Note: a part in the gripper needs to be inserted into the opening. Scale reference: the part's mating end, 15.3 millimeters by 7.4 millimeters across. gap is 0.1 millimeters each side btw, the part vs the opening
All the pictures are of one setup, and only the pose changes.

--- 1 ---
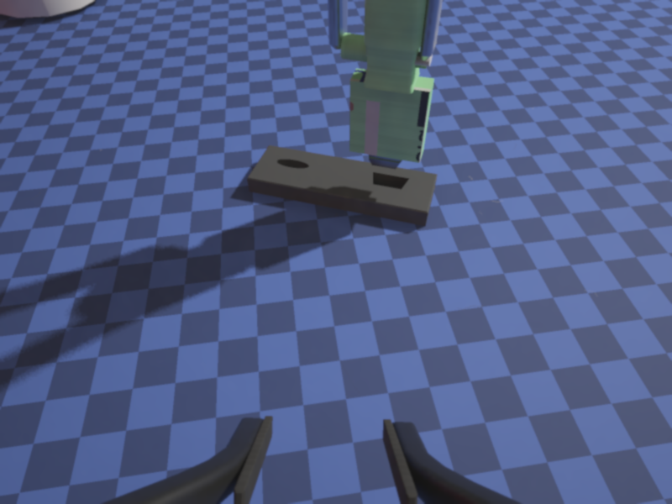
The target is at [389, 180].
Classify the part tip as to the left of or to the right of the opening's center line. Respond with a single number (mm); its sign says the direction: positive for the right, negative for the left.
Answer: -2.0

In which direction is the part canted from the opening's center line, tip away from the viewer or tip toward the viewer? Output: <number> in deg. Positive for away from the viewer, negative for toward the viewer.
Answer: 0

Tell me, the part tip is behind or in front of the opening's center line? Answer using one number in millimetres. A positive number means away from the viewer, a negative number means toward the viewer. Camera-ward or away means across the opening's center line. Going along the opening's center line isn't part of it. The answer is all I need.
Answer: -1.9

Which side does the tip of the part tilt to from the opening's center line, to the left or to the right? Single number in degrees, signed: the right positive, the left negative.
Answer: 0

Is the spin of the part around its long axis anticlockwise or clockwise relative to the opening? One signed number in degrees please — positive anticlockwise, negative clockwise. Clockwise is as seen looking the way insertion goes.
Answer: 0

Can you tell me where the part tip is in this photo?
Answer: [385, 162]

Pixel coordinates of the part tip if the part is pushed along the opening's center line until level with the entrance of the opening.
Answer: [383, 183]

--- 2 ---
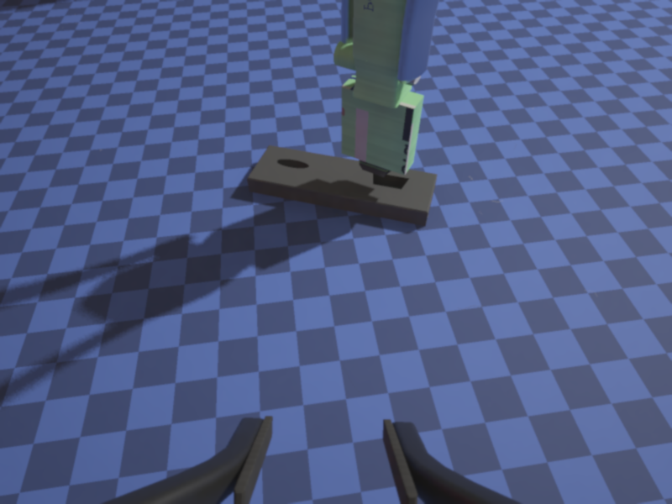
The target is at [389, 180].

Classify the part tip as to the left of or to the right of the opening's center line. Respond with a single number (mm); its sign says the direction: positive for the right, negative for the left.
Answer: -5.5

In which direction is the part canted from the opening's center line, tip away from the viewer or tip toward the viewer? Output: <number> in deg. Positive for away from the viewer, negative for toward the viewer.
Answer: +2

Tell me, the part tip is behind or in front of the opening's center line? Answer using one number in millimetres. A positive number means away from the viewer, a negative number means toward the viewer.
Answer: -1.4

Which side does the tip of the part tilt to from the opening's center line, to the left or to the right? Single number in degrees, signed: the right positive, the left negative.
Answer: -1

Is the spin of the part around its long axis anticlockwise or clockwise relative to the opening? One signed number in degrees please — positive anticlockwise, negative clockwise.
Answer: -12

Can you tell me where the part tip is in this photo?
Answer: [376, 169]

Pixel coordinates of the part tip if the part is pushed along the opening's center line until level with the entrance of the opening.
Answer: [375, 182]

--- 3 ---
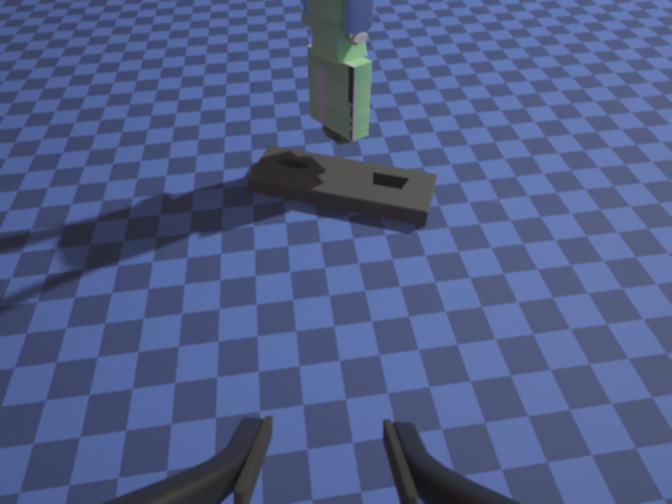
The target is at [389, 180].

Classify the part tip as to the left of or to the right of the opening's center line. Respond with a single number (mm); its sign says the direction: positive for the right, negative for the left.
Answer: -21.4

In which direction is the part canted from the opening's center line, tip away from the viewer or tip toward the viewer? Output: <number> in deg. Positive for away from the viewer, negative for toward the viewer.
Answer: -6

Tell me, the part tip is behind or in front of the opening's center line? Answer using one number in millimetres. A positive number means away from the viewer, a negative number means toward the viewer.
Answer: +14.2

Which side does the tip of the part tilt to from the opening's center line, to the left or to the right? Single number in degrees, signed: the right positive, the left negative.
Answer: -1

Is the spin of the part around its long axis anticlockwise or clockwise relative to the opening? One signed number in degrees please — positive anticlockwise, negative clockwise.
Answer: -33

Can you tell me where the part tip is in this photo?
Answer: [338, 138]

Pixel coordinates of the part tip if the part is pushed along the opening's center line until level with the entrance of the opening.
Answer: [338, 158]
